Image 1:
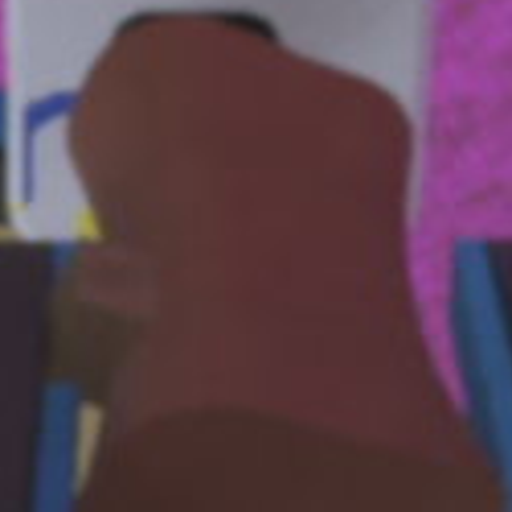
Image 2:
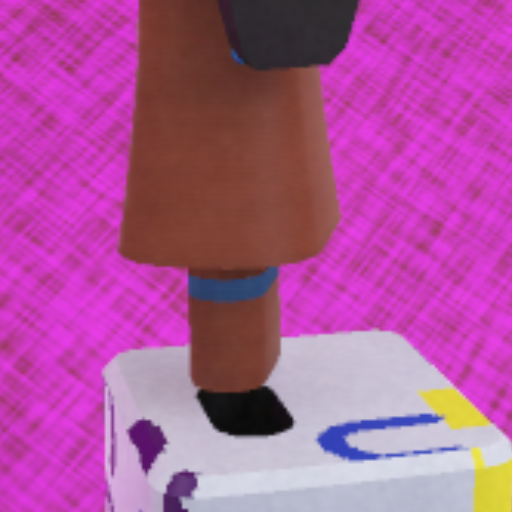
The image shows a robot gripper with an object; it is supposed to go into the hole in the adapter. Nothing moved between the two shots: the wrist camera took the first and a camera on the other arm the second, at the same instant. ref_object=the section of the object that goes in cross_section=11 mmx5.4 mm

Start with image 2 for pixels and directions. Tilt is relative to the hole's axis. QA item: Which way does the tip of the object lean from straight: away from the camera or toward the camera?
The tip leans 2° toward the camera.

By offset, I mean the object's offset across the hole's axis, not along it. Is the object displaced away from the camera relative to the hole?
Yes

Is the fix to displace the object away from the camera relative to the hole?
No
